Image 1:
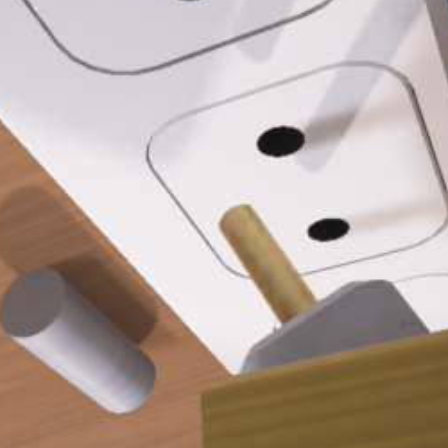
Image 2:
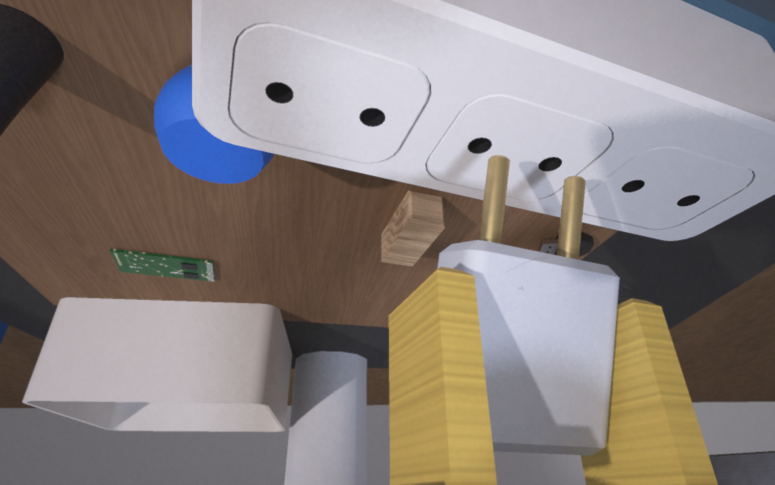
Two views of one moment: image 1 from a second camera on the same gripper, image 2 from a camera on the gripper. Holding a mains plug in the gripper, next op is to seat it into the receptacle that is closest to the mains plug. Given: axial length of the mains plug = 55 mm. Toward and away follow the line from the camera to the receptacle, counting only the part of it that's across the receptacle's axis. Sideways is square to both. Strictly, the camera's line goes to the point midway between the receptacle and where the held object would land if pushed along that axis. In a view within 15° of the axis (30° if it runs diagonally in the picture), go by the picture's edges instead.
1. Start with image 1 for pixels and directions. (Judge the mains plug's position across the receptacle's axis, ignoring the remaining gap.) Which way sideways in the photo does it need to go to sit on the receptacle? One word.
right

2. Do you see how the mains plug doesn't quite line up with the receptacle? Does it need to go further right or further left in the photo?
It needs to go further right.

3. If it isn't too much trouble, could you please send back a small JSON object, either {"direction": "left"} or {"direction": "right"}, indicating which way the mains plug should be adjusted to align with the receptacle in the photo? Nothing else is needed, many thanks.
{"direction": "right"}

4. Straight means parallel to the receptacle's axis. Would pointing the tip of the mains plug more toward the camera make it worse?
No

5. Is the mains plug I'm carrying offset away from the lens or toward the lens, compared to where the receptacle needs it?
It's offset away from the lens.

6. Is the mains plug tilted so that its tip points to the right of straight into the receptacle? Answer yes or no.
no
